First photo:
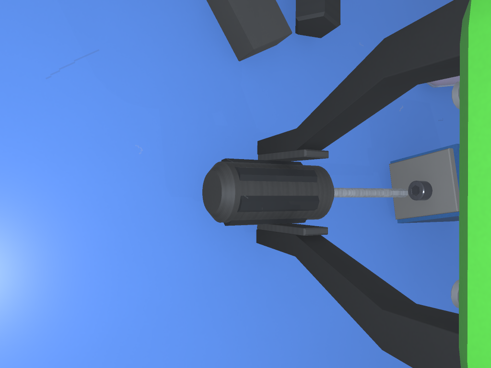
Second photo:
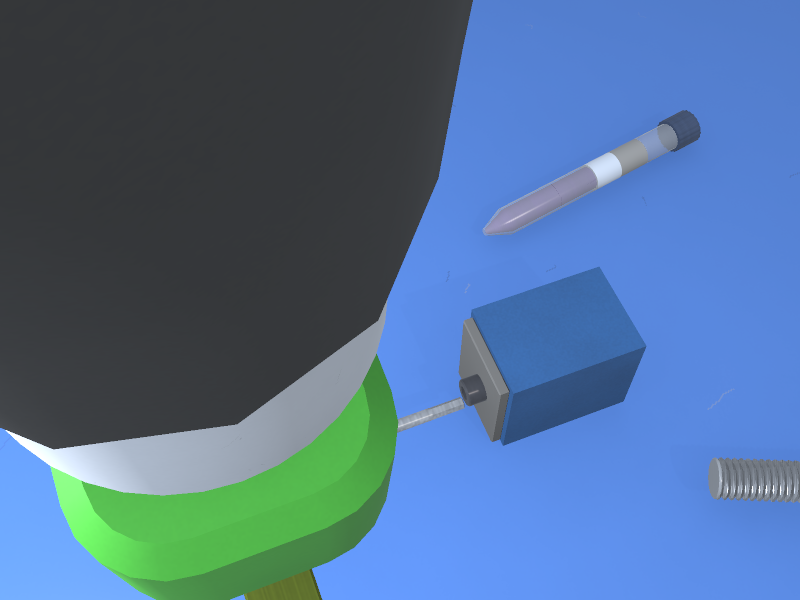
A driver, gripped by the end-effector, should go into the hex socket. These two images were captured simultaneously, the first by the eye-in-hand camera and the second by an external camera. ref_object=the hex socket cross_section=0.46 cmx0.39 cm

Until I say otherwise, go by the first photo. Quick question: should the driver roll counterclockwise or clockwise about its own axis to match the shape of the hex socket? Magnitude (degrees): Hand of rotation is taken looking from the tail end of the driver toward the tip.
Can't tell exactly from this view: somewhere between 1 deg counterclockwise and 34 deg counterclockwise. I'd look again from closer, or from another side.
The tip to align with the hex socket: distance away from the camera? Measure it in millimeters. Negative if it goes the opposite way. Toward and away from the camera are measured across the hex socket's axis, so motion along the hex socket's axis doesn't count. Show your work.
The first photo: tip at (405,193), hex socket at (415,190)
The second photo: tip at (462,402), hex socket at (463,393)
Let g be the gap along the axis, d the offset away from the first photo's camera, and s the offset downward in the first photo
s ≈ 1.1 mm
In the first photo it looks 4.1 mm out along the axis: 0.63 g + 0.78 d = 4.1
In the second photo it looks 1.2 mm out along the axis: 0.98 g + 0.21 d - 0.05 s = 1.2
Solving: g = 0.2 mm, d = 5.1 mm
Answer: -5.1
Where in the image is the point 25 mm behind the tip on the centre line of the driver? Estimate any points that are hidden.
(361,192)
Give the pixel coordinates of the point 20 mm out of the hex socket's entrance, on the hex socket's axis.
(381,189)
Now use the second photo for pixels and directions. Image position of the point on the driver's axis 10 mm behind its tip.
(431,413)
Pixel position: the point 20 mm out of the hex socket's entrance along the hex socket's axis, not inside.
(398,416)
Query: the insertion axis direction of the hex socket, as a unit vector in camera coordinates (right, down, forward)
[0.93, -0.31, 0.19]
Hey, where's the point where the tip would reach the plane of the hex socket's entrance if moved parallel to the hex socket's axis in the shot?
(463,402)
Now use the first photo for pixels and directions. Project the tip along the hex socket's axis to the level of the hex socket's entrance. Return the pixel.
(405,193)
